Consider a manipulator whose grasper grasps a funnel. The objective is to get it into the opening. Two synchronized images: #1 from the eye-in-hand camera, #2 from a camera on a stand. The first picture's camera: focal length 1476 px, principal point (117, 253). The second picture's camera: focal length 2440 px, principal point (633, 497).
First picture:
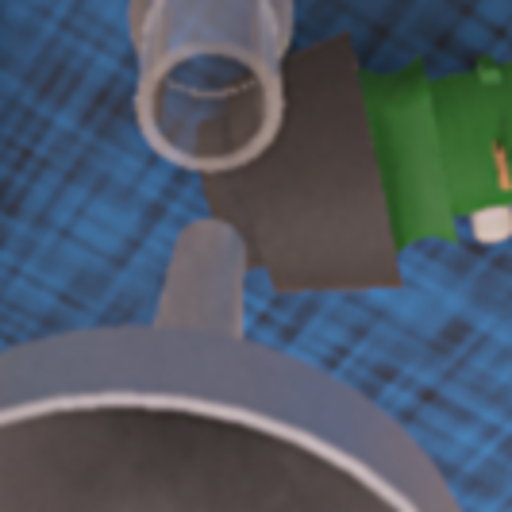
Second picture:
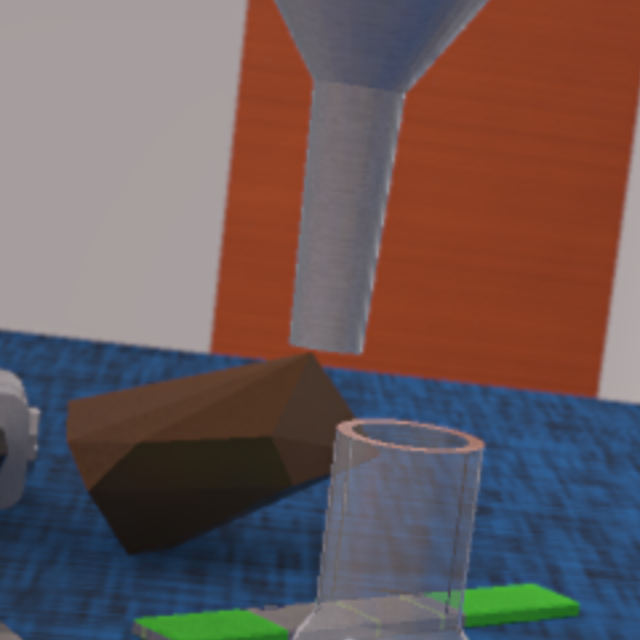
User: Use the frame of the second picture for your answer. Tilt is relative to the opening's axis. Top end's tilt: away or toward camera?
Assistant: away
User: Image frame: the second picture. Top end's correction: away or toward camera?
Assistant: toward
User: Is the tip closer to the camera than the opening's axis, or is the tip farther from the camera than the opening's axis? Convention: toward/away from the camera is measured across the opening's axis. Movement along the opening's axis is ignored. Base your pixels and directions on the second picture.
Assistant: Closer
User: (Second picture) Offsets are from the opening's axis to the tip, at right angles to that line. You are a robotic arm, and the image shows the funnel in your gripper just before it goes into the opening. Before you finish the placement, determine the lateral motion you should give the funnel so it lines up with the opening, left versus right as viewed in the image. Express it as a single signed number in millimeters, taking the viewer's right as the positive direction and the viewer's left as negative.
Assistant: +11.7 mm
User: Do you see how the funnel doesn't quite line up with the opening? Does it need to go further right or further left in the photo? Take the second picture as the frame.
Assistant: It needs to go further right.
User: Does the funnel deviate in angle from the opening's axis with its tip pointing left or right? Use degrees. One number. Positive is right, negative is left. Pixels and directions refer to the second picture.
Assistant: -1
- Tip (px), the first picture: (209, 249)
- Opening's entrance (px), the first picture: (209, 106)
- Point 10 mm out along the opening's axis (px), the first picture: (208, 143)
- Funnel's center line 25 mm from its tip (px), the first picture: (194, 354)
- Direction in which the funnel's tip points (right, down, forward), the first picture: [0.12, -0.47, 0.87]
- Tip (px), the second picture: (325, 348)
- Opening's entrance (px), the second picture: (410, 435)
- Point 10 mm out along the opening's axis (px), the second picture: (420, 357)
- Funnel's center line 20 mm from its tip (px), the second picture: (347, 183)
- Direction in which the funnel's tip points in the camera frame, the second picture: [-0.14, 0.98, 0.11]
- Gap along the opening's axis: 11.1 mm
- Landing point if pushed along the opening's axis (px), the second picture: (315, 437)
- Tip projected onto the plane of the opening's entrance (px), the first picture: (210, 206)
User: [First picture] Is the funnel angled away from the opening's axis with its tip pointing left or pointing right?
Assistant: Right
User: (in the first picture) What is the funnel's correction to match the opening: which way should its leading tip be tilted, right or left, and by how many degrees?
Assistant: Left, 4 degrees
